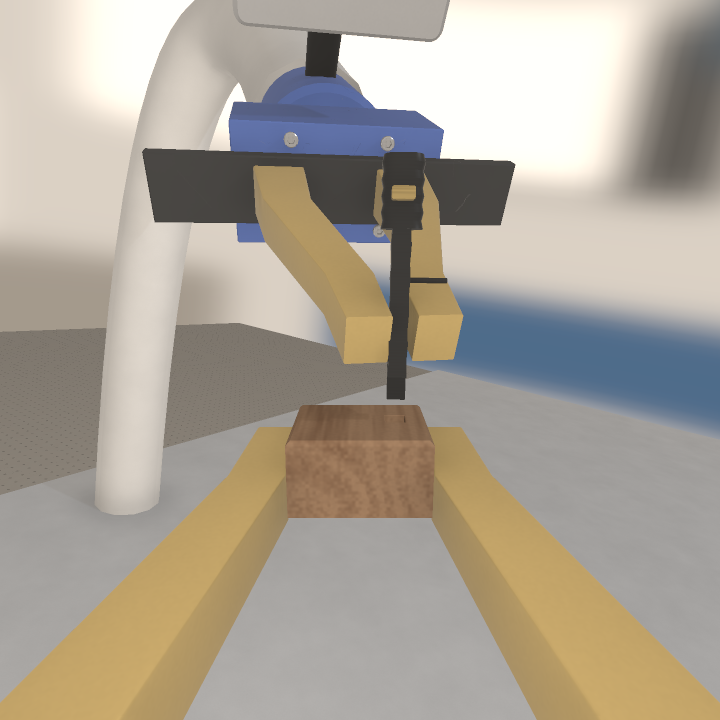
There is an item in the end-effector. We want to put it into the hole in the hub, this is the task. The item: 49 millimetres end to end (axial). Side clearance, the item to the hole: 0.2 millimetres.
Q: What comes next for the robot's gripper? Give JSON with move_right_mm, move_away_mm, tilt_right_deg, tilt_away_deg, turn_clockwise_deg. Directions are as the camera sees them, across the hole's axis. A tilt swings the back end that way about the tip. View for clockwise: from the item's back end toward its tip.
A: {"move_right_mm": 0.0, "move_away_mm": 0.1, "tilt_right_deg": -1, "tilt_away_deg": 0, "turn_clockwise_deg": -3}
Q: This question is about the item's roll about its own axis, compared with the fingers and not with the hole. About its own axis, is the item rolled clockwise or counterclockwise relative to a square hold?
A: clockwise
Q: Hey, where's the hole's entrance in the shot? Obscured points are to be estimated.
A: (395,418)
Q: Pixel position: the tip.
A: (395,397)
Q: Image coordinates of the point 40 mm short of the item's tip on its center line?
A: (402,203)
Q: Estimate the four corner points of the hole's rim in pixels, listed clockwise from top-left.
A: (384,415), (404,415), (405,422), (385,422)
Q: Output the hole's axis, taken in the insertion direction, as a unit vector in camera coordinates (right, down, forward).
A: [0.00, 0.98, 0.22]
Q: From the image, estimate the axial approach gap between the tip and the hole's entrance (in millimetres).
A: 5.0 mm
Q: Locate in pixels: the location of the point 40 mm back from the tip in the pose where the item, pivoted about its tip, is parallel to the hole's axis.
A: (398,203)
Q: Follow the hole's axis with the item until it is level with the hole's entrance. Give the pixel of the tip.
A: (395,419)
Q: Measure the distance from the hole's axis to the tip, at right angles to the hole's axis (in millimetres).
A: 0.1 mm
